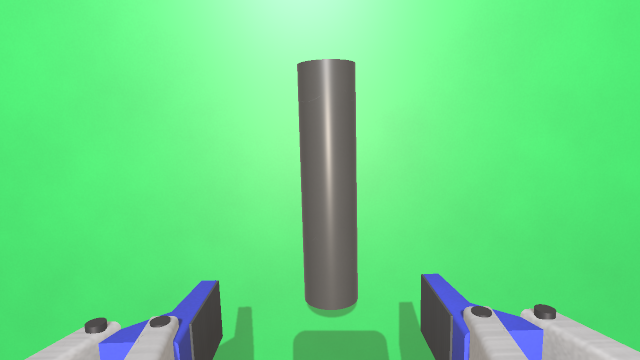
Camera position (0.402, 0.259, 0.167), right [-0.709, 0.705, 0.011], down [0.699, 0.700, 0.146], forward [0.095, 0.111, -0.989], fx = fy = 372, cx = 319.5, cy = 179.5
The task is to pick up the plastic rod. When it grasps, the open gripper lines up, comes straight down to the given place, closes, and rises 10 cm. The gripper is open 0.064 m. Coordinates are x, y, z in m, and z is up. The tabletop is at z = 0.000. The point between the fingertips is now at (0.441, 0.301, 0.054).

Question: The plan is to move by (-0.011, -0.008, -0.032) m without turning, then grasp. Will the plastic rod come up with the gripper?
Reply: No

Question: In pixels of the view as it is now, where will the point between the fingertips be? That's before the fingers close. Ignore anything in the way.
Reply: (325, 235)

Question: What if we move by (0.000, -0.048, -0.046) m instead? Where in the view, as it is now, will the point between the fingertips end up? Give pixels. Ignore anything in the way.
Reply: (240, 179)

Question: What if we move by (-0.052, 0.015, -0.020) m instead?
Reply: (449, 211)

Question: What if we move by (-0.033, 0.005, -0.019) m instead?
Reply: (394, 229)
